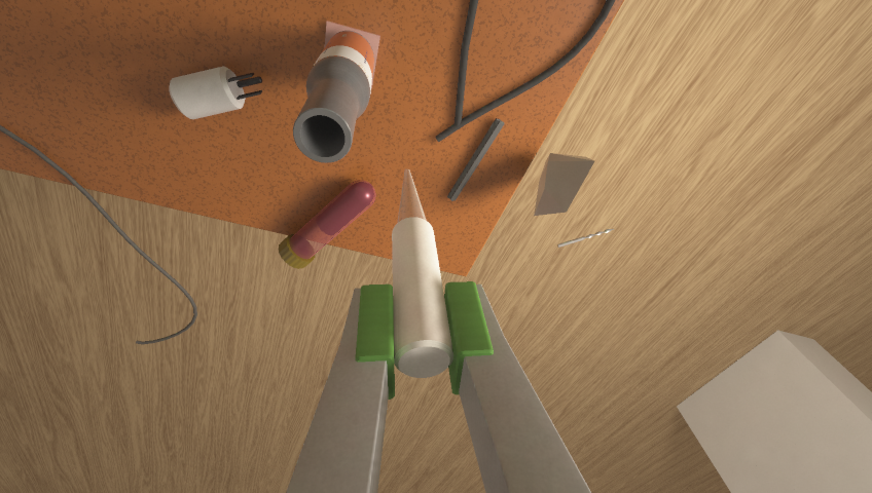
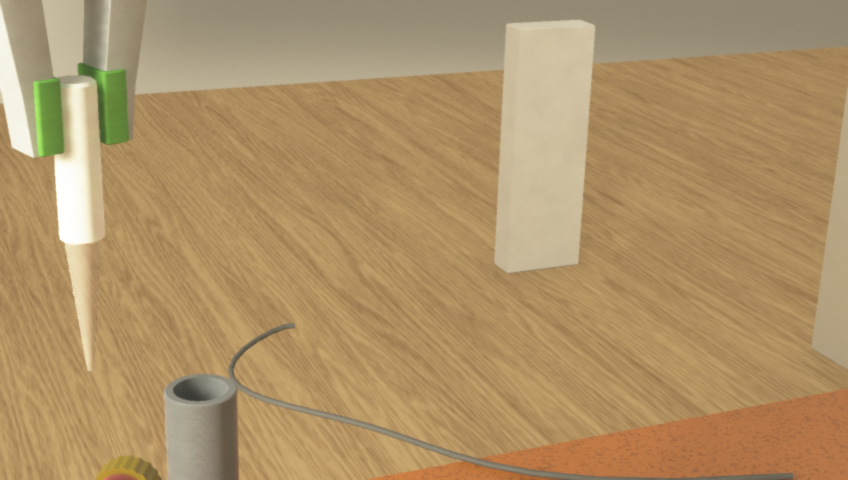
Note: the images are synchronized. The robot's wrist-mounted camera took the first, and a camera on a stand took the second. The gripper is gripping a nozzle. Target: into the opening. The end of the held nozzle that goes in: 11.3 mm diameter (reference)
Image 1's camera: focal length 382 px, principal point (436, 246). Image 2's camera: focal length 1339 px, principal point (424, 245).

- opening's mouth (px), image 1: (322, 136)
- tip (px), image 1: (407, 171)
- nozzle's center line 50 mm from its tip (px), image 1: (413, 240)
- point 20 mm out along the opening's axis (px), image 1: (316, 156)
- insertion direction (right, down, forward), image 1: [-0.10, -0.61, 0.79]
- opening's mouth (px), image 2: (200, 388)
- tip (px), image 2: (90, 369)
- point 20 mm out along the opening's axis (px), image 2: (199, 335)
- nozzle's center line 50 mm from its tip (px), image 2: (81, 225)
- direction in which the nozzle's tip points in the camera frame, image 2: [-0.03, 0.94, 0.34]
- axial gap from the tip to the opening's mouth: 14.6 mm
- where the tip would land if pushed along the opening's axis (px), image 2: (93, 409)
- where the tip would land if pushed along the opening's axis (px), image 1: (405, 156)
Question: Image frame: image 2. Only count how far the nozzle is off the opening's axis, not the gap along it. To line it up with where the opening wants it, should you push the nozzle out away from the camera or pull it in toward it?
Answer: Push out
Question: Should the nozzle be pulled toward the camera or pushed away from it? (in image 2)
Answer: pushed
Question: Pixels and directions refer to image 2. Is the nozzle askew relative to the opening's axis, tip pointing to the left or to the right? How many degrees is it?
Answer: 0.0°
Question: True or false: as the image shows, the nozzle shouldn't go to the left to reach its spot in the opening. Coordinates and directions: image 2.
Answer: True
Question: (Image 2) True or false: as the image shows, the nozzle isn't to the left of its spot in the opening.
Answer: False
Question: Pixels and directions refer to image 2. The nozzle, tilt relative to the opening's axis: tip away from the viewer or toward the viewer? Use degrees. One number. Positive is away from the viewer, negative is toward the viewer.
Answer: 0.0
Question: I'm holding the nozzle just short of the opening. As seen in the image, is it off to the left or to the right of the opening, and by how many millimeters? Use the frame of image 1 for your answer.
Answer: To the right, 37.1 mm
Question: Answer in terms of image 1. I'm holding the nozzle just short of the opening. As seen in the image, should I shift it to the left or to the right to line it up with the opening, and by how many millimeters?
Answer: To the left, 37.1 mm
